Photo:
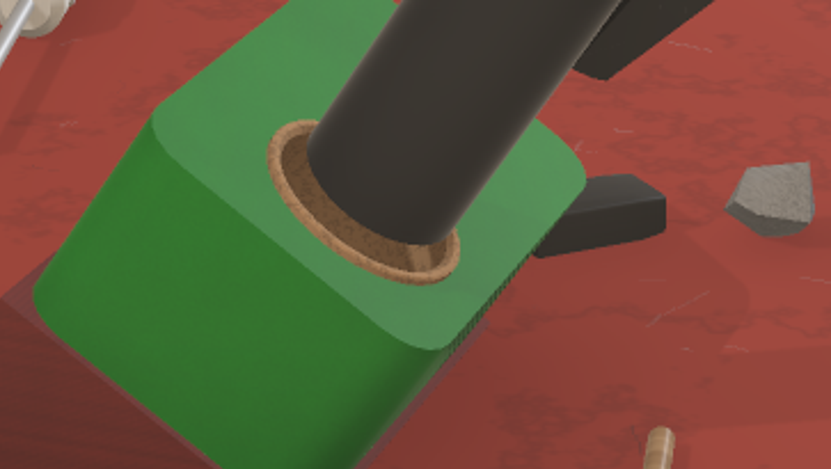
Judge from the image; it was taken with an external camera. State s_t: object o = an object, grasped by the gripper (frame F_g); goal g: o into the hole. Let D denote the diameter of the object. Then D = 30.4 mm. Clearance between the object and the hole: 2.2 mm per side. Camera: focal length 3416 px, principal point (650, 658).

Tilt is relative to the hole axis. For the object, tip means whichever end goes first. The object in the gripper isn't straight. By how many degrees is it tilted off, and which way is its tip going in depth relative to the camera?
4.6°, tip away from the camera
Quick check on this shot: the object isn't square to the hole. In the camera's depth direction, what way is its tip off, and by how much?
Away from the camera, 4.6°
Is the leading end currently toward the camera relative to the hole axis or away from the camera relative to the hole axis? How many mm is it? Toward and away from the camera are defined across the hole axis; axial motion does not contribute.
toward, 0.7 mm
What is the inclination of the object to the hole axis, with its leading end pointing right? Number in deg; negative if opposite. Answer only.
+1.3
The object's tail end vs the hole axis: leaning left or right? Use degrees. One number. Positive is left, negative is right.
+1.3
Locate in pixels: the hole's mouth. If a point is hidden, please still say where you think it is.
(367, 197)
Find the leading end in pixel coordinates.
(381, 182)
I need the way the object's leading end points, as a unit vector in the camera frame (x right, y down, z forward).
[-0.53, 0.61, 0.59]
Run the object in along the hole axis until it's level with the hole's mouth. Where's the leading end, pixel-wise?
(368, 200)
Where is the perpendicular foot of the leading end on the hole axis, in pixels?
(381, 179)
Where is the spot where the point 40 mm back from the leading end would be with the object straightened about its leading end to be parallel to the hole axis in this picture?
(504, 18)
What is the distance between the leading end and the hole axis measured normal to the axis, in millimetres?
0.8 mm
